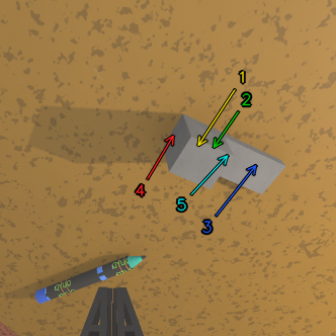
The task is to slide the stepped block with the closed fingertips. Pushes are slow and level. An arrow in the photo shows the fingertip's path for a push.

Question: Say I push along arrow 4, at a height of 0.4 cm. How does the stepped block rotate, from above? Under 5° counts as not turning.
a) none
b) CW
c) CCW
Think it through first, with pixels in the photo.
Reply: The push goes from [147, 178] to [173, 136].
In the photo, it goes mostly up.
The center of mass is at [210, 155]. Projected to the push's height, it's at [207, 148].
The push's line passes left of the center of mass.
Pushing up, left of the center of mass, turns it clockwise.
Answer: b
